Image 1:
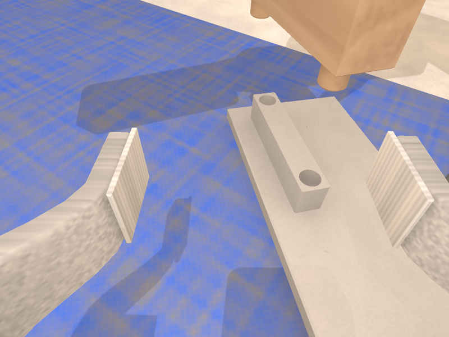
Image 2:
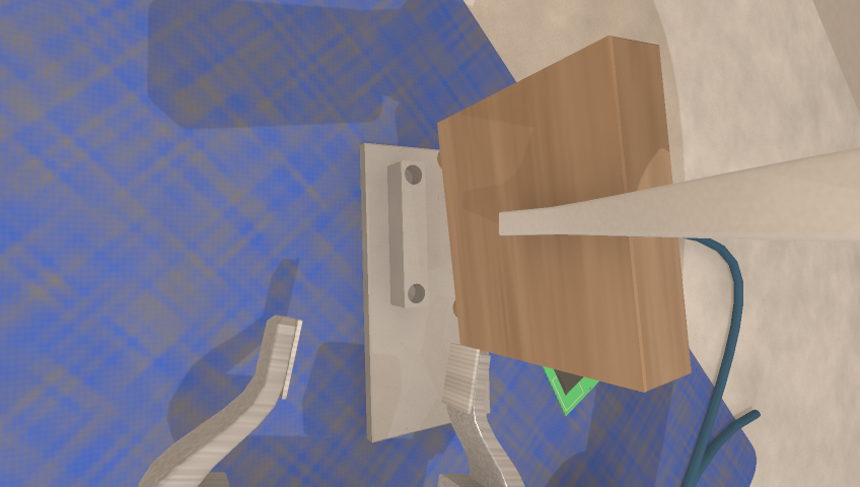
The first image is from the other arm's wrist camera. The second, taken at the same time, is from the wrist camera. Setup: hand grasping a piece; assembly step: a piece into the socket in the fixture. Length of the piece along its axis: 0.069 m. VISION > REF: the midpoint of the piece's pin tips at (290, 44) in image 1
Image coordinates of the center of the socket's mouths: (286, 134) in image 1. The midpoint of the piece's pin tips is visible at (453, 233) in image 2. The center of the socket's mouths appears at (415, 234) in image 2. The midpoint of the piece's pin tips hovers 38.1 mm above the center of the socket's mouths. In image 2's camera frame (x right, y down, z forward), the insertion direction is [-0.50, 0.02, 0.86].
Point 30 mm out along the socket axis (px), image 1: (302, 65)
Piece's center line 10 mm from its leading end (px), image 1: (296, 9)
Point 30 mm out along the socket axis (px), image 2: (457, 230)
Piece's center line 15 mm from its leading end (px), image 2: (482, 230)
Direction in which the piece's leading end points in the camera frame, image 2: [-0.50, 0.04, 0.86]
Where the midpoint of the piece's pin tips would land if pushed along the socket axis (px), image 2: (400, 237)
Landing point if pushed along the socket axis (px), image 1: (271, 138)
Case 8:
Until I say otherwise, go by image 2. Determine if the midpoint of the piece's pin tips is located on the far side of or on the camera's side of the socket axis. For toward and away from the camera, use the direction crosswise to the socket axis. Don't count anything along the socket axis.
Camera's side
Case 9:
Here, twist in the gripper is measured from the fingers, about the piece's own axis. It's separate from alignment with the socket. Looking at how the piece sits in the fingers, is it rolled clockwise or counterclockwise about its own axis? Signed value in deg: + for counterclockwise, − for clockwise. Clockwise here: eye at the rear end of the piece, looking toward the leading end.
4
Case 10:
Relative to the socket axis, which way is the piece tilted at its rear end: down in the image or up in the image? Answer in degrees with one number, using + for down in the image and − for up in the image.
-1
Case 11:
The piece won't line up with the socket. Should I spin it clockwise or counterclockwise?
Spin it 4° clockwise.
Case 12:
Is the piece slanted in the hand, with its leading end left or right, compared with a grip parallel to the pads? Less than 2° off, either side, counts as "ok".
ok
